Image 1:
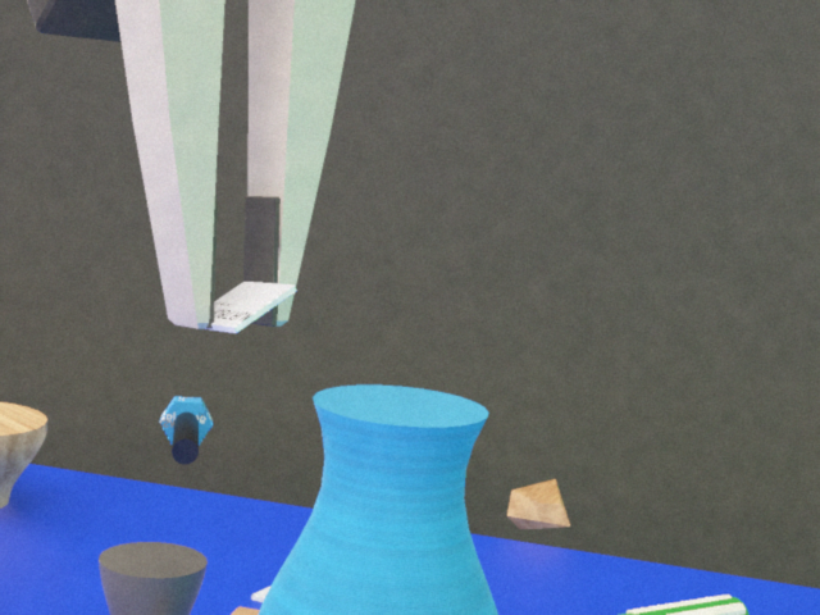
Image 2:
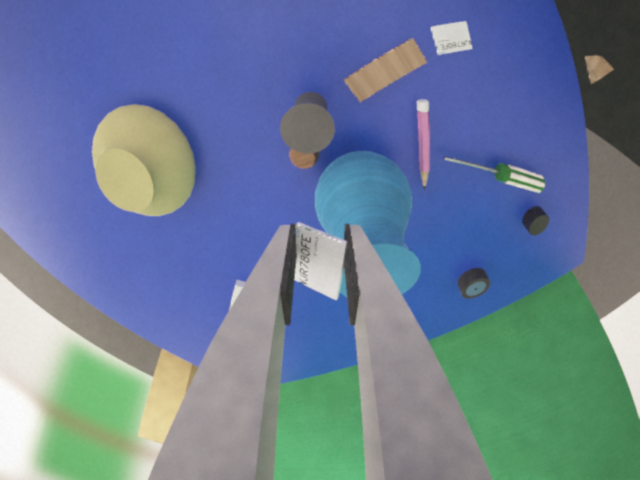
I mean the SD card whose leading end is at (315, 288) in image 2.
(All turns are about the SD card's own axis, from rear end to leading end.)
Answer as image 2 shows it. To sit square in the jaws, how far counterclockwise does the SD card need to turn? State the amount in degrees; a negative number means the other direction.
31

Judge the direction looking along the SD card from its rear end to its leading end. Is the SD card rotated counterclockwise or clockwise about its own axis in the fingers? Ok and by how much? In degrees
31° clockwise

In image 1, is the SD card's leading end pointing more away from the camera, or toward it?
toward

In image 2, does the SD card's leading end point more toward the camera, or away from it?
away

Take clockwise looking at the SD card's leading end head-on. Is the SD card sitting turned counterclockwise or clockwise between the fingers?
counterclockwise

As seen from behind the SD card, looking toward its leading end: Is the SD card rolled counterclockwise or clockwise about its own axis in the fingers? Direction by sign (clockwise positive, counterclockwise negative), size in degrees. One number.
31
